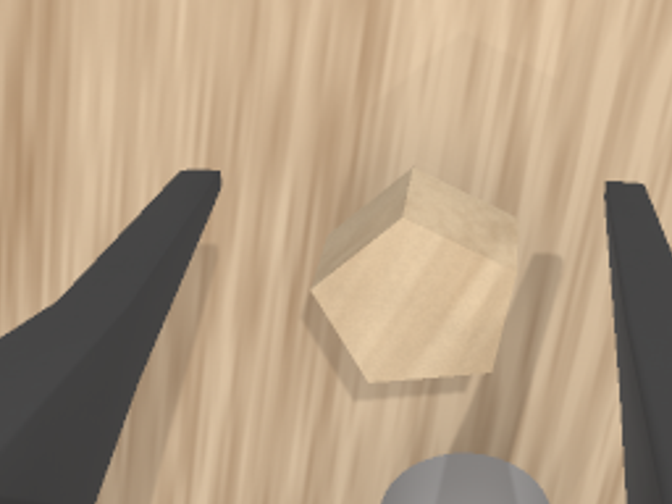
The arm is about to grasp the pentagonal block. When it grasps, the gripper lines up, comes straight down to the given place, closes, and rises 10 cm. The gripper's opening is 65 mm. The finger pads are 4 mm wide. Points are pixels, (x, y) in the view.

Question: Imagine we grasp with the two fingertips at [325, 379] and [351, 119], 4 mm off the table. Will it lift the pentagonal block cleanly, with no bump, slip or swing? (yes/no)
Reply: no
